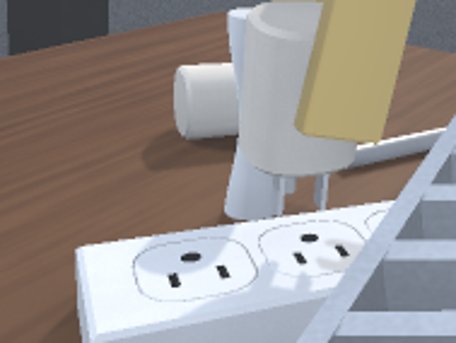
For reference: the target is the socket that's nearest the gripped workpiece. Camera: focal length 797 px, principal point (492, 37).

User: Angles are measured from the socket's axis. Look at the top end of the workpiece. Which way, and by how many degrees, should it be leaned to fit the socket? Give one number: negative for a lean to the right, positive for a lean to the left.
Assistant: +2°
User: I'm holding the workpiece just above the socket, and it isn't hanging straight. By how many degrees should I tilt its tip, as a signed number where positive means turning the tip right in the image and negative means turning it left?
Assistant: 2°
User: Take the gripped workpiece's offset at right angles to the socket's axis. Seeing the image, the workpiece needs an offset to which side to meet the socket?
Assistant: The right
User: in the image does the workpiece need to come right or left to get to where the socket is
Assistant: right
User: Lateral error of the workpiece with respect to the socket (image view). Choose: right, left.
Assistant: Left
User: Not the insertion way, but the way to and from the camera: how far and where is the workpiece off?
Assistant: 2 mm too far from the camera
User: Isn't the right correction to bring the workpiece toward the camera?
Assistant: Yes
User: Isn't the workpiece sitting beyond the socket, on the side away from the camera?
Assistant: Yes
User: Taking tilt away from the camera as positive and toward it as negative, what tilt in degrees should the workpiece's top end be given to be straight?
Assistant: +5°
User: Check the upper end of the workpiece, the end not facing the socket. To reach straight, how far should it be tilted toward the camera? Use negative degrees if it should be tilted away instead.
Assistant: -5°
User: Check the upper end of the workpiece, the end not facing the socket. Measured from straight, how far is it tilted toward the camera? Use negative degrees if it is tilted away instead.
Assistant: 5°
